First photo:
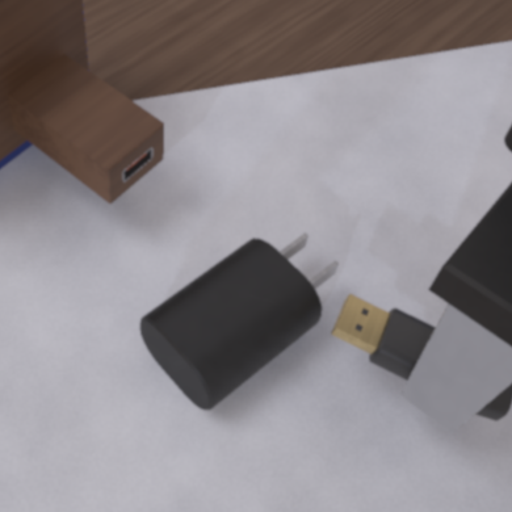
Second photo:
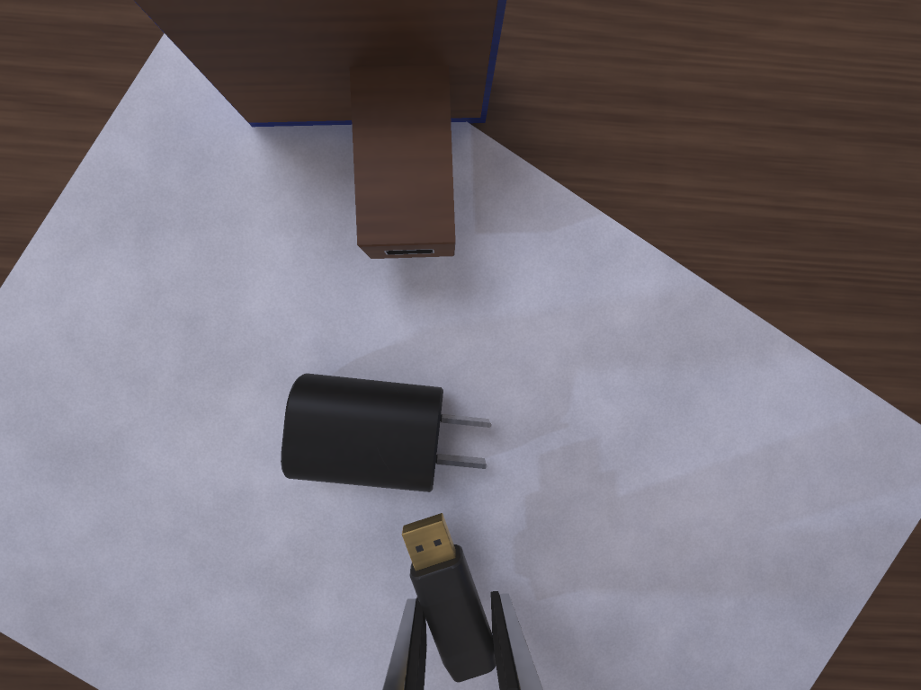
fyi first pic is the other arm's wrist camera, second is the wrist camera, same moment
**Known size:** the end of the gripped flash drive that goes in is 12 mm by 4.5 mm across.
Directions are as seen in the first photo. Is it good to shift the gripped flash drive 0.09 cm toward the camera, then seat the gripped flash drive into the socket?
No. Swing the gripped flash drive's tail end 10.1° down in the image and 14.2° toward the camera, pivoting on its tip. Then make that move, and slide it straight in.
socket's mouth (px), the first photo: (137, 164)
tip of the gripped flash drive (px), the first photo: (340, 313)
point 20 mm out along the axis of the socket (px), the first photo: (186, 200)
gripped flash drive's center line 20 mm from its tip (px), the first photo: (408, 347)
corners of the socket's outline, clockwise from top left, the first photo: (123, 171), (151, 147), (151, 158), (123, 181)
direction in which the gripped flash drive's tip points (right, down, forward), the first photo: [-0.89, -0.44, 0.15]
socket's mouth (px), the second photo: (409, 251)
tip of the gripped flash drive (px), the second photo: (422, 523)
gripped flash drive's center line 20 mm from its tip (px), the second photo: (444, 583)
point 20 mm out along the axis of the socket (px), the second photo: (412, 324)
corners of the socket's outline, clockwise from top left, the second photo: (385, 250), (432, 249), (433, 253), (388, 254)
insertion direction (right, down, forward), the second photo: [-0.04, -1.00, -0.02]
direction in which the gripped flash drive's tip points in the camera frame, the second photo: [-0.31, -0.94, -0.15]
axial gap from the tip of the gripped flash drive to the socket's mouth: 7.57 cm
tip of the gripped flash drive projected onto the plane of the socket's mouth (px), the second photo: (411, 252)
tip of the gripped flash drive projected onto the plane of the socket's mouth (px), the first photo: (138, 165)

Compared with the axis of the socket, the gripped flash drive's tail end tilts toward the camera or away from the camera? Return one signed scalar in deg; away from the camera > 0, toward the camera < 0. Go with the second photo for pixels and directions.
6.1

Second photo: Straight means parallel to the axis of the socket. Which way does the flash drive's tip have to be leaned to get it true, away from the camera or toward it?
Away

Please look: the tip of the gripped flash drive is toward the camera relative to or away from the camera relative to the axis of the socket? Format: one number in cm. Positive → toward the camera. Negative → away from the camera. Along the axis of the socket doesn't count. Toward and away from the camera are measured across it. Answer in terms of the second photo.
-0.08
